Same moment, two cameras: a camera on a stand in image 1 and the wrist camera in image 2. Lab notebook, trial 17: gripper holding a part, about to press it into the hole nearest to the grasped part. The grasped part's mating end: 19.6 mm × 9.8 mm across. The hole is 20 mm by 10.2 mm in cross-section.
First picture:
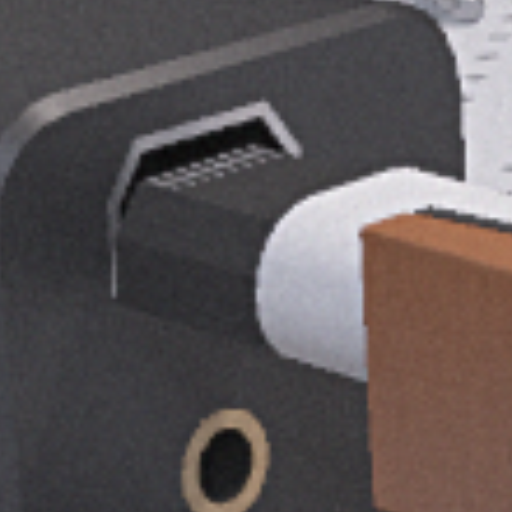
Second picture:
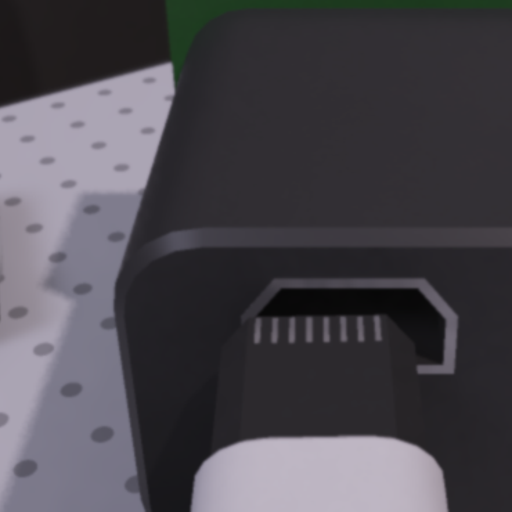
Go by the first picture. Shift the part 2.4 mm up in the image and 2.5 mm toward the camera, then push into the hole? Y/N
No. That move goes the wrong way. Swing the part's back end 3 degrees up in the image and 3 degrees toward the camera, pivoting on its tip. Shift the part 2.4 mm up in the image and 2.5 mm away from the camera. Then push it straight in.
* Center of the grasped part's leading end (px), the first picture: (197, 219)
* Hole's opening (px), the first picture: (206, 191)
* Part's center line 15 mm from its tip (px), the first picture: (326, 256)
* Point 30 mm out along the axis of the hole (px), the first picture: (463, 247)
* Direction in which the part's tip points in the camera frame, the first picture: [-0.71, -0.28, 0.64]
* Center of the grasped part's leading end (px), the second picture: (318, 350)
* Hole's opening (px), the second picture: (349, 327)
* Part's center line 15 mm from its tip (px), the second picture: (319, 465)
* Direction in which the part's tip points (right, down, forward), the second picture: [-0.03, -0.57, 0.82]
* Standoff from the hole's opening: 2.2 mm
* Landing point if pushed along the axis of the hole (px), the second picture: (318, 336)
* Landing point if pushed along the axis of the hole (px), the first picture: (179, 215)
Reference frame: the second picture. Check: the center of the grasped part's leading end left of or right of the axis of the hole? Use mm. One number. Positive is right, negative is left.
-3.2
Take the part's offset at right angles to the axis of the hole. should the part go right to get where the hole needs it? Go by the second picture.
yes
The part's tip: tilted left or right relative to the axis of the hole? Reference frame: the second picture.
Left
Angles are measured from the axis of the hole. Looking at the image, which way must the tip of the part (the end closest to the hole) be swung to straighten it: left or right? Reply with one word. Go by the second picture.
right
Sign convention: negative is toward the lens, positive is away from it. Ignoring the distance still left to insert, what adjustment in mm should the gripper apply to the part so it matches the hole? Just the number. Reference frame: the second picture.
-1.3
